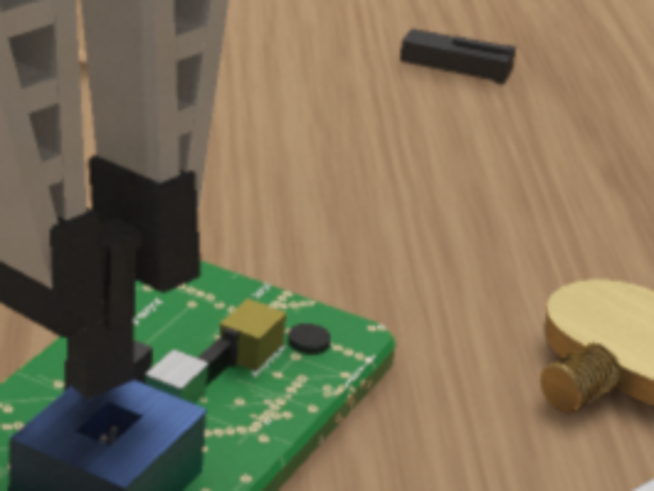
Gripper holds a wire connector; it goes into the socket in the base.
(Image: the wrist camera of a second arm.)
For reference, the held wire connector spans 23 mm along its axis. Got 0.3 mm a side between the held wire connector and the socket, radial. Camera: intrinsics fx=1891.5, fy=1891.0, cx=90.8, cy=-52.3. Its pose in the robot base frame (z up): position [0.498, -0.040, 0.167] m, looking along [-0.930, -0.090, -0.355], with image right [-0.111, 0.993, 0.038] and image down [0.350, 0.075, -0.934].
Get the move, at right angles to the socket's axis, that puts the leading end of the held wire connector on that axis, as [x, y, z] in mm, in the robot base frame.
[6.5, 2.1, 0.0]
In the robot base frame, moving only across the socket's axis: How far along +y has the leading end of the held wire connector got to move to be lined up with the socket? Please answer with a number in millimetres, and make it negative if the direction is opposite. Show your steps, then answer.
Move right ≈ 1.6 mm, along [-0.08, 1.00, 0.00]
Move to the far side ≈ -6.6 mm, along [-1.00, -0.08, 0.00]
y: 1.6 × 1.0 + -6.6 × -0.08 = 2.1 mm
Answer: 2.1
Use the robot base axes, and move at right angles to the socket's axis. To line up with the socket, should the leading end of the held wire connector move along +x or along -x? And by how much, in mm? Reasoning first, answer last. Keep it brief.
Move right ≈ 1.6 mm, along [-0.08, 1.00, 0.00]
Move to the far side ≈ -6.6 mm, along [-1.00, -0.08, 0.00]
x: 1.6 × -0.08 + -6.6 × -1.0 = 6.5 mm
Answer: 6.5 mm +x
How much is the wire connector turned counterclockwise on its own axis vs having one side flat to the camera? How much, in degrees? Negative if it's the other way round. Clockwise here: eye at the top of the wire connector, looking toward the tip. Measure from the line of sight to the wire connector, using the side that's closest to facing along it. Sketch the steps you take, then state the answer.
Across its tip, its midline runs from (76, 392) to (123, 374)
Square to the camera, that would run from (71, 383) to (128, 383)
So it's rolled about 35° counterclockwise
Answer: 35
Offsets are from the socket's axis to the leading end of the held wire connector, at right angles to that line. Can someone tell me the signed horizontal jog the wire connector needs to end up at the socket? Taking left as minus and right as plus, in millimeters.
+1.6 mm
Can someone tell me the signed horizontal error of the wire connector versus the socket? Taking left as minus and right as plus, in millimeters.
-1.6 mm
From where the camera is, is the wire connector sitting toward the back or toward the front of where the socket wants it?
back
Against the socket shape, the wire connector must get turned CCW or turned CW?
CCW
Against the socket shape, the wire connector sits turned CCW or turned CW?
CW
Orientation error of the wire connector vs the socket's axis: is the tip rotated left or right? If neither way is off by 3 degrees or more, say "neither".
neither
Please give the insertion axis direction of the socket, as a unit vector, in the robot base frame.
[0.00, 0.00, -1.00]
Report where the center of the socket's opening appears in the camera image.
(109, 423)
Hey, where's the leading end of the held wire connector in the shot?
(100, 383)
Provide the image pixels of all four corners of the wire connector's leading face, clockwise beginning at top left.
(66, 383), (113, 366), (134, 382), (86, 401)
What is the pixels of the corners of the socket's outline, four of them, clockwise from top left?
(74, 431), (109, 401), (143, 415), (110, 446)
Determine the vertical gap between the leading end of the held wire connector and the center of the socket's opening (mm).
1.9
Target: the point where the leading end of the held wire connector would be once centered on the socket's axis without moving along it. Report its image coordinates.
(110, 411)
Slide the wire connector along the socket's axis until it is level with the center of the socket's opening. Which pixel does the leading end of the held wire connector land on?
(99, 394)
